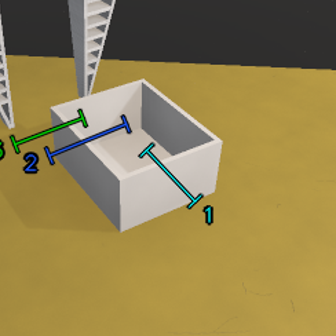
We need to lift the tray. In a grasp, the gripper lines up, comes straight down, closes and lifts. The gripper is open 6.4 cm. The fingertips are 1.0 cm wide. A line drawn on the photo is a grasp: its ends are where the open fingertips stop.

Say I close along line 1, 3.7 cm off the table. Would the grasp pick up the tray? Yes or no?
Yes
